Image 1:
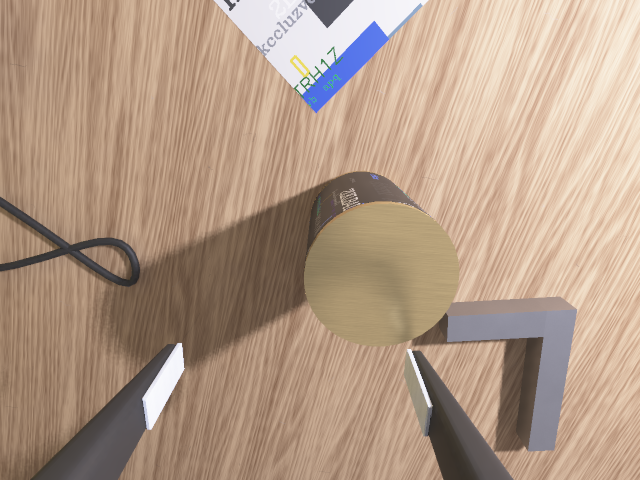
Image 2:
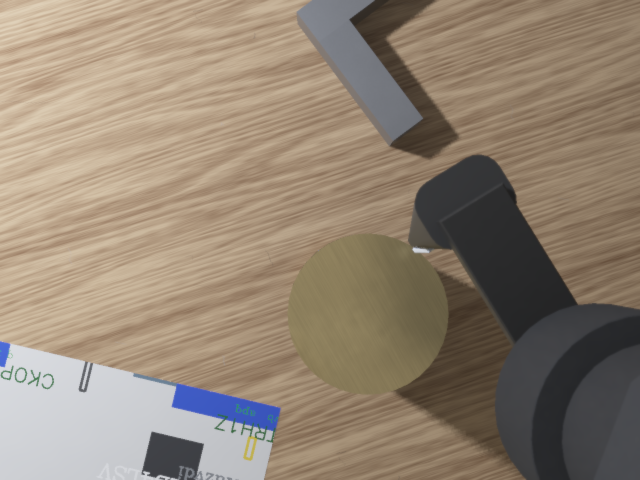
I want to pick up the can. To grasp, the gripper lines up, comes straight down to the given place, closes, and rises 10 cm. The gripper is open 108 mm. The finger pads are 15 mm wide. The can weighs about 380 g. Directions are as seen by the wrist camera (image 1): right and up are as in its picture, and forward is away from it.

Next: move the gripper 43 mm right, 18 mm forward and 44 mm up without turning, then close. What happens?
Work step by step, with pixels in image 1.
Open fingertips: (275, 262) and (476, 267)
Their height above the table: 87 mm
Way in: clear.
The fingers overlap it by 23 mm from their tips.
Width at the pads: 73 mm
Once gripped, the pads press on it head-on.
Weight: about 380 g
Center of mass: (367, 243), 3 mm horizontally from the middle of where it's gripped
The pads can hold that.
Answer: It's held firmly, and lifts cleanly.
